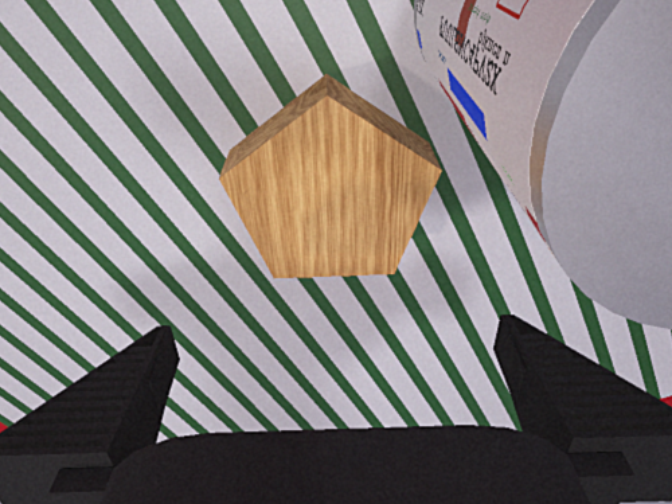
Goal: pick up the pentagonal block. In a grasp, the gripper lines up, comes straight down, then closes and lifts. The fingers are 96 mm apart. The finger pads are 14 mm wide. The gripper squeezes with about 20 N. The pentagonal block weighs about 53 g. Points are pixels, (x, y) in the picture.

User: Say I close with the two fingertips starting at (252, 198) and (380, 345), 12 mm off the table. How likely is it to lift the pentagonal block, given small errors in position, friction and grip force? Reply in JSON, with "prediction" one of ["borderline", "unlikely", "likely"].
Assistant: {"prediction": "unlikely"}
